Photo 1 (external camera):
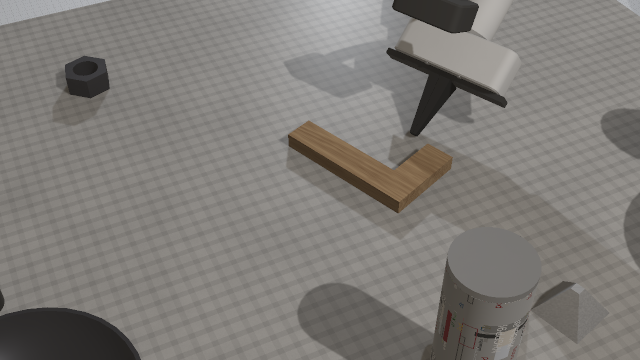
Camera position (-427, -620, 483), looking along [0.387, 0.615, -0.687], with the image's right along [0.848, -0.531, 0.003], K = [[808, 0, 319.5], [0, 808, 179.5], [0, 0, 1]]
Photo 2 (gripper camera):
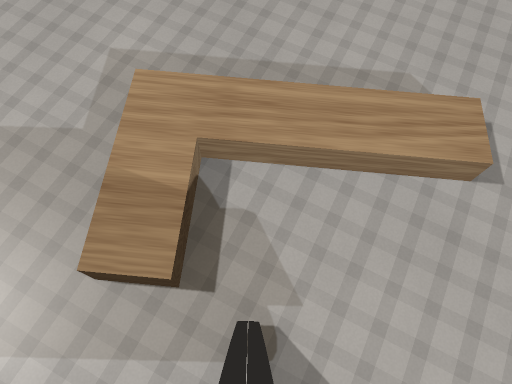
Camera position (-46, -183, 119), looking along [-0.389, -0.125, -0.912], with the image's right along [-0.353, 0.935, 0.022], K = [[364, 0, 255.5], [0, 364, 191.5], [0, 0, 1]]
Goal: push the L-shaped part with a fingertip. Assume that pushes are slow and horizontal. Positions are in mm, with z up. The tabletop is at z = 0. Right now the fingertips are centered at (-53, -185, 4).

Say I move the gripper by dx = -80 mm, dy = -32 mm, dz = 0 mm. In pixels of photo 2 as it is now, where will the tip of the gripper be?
(244, 94)

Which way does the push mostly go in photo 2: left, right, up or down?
up

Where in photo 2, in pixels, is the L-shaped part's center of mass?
(263, 145)

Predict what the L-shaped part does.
It slides, and turns clockwise by about 20° (seen from above).

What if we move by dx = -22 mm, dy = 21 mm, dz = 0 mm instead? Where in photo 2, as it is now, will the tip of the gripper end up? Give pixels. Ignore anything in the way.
(336, 284)

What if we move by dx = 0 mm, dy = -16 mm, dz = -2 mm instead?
(199, 308)

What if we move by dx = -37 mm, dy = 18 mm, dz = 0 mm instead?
(339, 236)
